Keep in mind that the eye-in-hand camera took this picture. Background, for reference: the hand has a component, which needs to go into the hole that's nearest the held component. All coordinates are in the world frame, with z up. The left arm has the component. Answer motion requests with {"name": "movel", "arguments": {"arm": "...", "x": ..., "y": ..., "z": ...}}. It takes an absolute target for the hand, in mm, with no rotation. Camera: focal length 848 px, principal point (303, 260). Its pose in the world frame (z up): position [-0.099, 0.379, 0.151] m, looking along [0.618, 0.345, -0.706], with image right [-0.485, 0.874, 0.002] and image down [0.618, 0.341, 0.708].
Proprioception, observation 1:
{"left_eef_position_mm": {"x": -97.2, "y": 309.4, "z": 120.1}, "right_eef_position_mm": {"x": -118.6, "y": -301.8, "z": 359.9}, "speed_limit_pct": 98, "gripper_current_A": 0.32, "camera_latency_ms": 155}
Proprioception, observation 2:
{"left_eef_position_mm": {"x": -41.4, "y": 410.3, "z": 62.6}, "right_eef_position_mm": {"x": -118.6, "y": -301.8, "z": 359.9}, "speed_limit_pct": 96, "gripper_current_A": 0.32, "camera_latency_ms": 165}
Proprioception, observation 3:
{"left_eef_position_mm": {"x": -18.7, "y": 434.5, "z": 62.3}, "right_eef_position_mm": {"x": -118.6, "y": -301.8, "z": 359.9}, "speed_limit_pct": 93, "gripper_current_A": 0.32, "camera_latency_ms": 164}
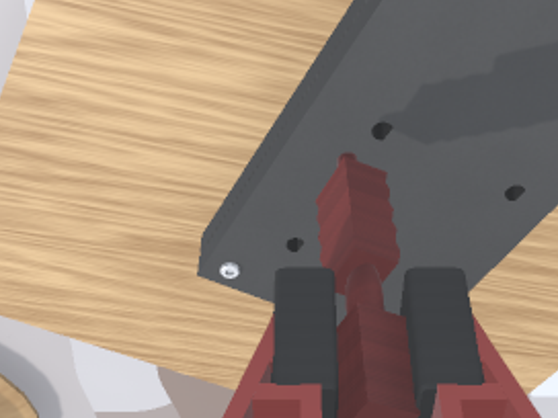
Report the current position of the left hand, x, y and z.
{"x": -18.7, "y": 434.5, "z": 62.3}
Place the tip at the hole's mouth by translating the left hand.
{"name": "movel", "arguments": {"arm": "left", "x": -22.0, "y": 440.7, "z": 53.4}}
